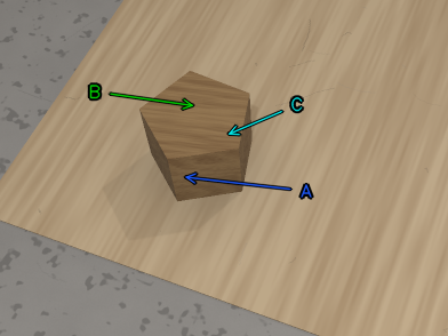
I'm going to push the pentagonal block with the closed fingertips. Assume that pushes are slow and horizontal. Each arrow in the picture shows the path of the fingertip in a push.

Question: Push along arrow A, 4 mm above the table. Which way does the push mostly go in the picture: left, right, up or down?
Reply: left

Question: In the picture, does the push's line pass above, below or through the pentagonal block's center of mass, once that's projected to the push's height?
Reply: Below it

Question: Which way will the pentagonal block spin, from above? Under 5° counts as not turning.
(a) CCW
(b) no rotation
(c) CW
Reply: c
